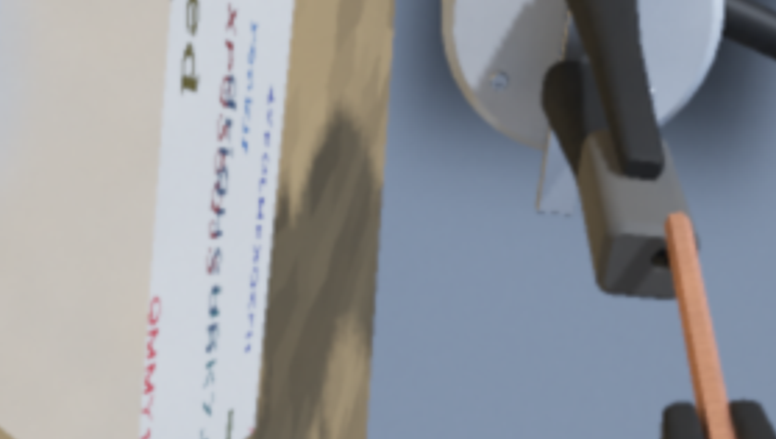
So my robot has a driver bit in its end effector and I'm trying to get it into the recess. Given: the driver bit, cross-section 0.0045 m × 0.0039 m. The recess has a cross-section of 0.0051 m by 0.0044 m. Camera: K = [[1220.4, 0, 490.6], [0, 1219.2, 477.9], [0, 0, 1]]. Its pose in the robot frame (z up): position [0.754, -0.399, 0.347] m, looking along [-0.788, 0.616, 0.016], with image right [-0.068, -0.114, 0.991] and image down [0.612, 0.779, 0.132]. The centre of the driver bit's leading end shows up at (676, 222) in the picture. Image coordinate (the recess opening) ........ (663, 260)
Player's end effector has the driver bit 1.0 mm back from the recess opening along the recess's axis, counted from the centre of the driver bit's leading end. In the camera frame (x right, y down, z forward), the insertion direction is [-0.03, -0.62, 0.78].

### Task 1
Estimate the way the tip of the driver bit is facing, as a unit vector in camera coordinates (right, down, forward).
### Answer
[0.02, -0.66, 0.75]

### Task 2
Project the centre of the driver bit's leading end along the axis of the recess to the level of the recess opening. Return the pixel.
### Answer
(675, 219)

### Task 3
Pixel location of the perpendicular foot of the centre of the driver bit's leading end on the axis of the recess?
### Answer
(664, 262)

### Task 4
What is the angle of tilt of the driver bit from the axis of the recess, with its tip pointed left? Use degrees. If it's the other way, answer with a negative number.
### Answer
-3

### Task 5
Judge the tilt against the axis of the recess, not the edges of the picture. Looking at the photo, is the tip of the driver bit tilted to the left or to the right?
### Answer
To the right.

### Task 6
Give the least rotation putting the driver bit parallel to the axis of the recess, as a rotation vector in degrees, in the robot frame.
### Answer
[0, -2, -3]

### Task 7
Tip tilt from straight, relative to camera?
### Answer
2° toward the camera.

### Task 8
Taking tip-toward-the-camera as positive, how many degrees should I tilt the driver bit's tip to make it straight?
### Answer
-2 degrees

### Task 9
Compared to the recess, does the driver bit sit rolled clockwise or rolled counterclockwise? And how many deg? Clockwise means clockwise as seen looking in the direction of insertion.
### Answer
Hard to tell from this view: probably between 5 deg clockwise and 25 deg counterclockwise. I'd look again from closer, or from another side.

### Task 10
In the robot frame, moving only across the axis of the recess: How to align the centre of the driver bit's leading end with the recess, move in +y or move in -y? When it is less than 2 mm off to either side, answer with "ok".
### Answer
+y

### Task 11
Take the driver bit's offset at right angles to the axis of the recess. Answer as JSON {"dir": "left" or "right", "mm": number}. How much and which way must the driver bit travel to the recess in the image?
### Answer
{"dir": "left", "mm": 4.0}

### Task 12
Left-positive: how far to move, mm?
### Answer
4.0 mm

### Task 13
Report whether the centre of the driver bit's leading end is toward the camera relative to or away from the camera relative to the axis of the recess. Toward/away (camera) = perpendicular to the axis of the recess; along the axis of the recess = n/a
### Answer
Toward

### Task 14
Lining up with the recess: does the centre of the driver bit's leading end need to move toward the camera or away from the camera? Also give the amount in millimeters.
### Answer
Away, 6.9 mm

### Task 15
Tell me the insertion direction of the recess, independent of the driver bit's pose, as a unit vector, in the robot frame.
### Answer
[-1.00, 0.00, -0.10]

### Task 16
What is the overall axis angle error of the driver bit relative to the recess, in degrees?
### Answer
4 deg
